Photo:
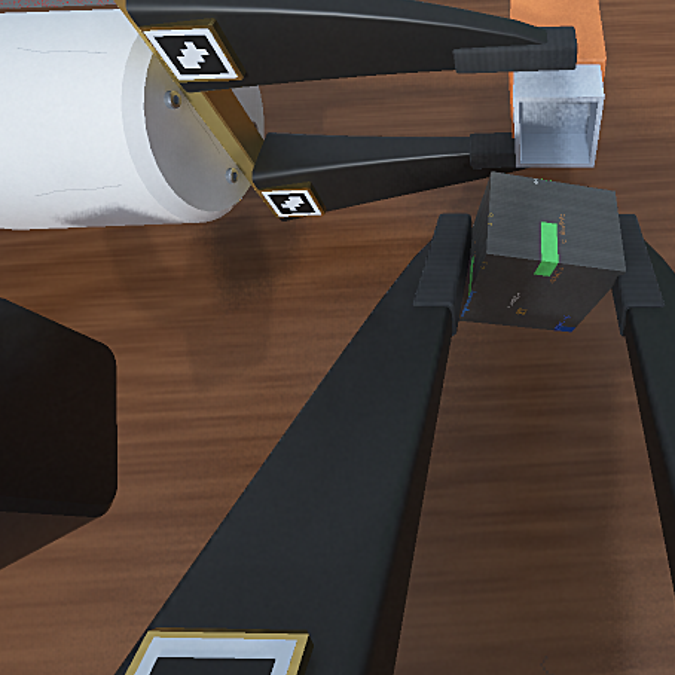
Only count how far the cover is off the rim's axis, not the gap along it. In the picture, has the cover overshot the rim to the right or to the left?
It has overshot to the left.

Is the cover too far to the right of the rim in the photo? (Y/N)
N

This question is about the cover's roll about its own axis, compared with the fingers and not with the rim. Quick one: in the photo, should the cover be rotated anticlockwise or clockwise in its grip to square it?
It should be rotated anticlockwise in its grip.

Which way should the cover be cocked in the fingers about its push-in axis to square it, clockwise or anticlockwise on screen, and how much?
anticlockwise, 15°

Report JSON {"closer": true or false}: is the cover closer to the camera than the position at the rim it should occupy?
{"closer": false}

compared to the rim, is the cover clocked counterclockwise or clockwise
clockwise

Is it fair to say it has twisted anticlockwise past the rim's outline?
No

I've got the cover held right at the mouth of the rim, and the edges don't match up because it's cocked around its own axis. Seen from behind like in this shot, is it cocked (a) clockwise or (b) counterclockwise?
a
